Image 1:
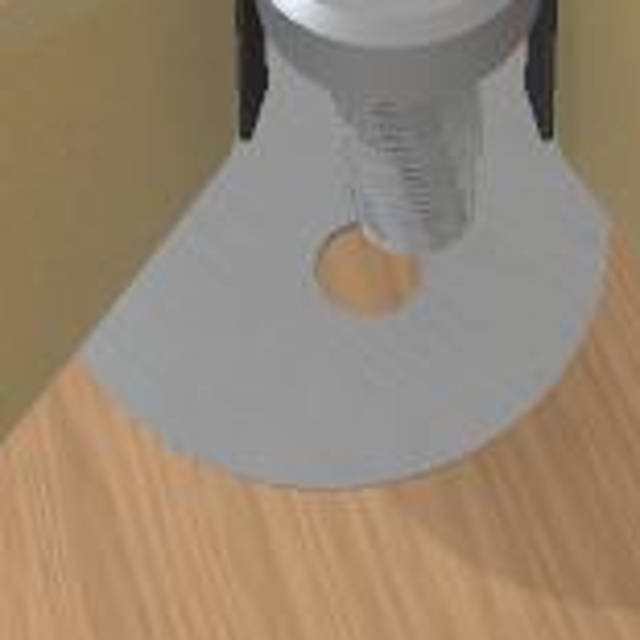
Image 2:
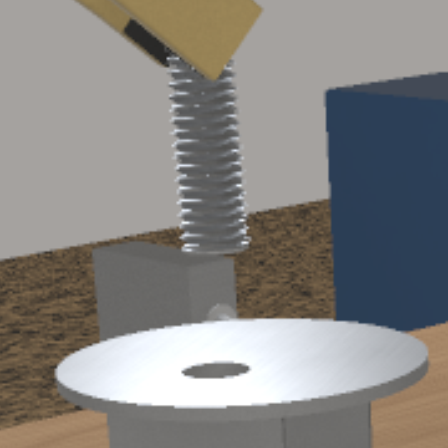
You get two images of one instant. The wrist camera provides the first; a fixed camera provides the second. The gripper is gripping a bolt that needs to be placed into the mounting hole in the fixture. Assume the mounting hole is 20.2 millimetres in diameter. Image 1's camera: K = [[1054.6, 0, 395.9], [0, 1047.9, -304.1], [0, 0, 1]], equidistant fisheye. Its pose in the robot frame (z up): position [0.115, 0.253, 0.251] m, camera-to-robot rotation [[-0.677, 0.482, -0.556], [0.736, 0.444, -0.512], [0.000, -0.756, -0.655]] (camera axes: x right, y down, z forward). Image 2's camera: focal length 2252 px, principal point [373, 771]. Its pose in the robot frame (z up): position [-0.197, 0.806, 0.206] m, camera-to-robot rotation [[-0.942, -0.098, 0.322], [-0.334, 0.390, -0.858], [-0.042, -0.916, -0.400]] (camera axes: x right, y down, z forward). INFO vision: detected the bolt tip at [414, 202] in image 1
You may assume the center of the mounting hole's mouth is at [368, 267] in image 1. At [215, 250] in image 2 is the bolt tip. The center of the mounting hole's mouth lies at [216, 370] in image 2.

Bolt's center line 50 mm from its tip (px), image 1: [403, 55]
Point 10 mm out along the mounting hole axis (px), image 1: [367, 251]
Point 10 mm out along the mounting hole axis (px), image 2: [213, 336]
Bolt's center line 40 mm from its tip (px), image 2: [204, 104]
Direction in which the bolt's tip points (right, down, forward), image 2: [0.06, 0.93, 0.36]
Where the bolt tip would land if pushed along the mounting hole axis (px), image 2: [224, 376]
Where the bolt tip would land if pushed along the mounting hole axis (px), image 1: [412, 269]

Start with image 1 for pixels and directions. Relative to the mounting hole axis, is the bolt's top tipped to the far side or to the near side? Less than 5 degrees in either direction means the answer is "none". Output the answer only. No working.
none

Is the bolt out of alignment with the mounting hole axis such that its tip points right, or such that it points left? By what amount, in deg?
Right, 2 degrees

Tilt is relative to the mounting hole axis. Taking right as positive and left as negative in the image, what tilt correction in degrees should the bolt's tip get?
-2°
